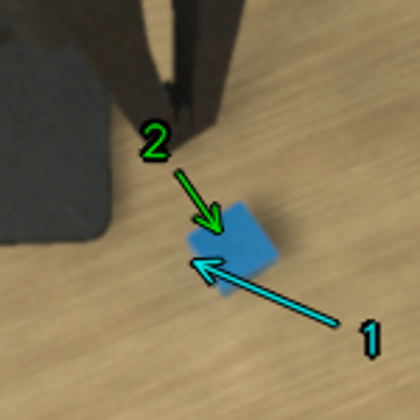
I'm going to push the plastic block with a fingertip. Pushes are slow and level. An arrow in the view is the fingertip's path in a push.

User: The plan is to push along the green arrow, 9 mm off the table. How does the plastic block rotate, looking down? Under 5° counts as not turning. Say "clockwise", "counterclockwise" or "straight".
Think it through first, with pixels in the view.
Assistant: The push goes from (178, 173) to (218, 230).
In the view, it goes mostly down.
The center of mass is at (232, 250).
The push's line passes through the center of mass.
Pushing down, through the center of mass, slides it with almost no turn.
Answer: straight
